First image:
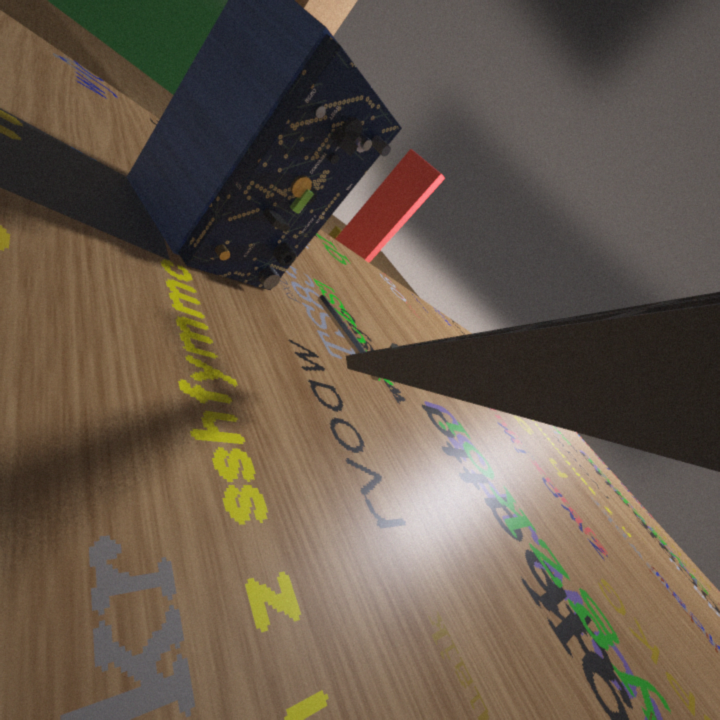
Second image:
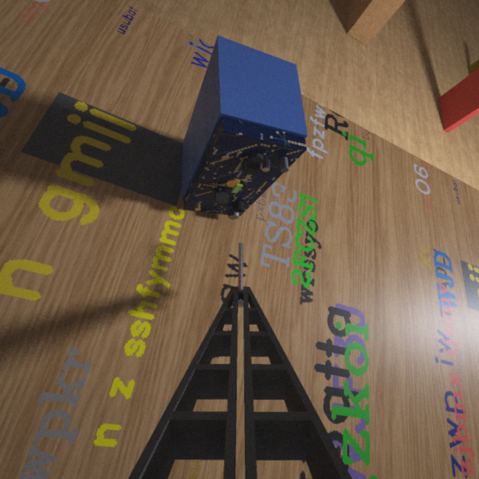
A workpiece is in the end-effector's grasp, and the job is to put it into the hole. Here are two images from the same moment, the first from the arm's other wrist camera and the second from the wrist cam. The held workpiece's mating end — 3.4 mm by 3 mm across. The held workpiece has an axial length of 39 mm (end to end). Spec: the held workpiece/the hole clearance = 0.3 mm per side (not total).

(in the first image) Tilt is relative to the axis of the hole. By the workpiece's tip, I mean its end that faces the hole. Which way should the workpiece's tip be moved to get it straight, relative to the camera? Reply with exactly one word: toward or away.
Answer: toward
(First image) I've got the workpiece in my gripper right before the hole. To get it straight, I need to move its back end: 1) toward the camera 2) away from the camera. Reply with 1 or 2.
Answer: 2
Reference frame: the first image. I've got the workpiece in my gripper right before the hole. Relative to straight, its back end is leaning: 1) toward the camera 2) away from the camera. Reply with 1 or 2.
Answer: 1
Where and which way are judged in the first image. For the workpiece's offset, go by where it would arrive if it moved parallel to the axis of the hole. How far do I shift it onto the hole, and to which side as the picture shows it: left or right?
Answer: 0.9 mm to the left
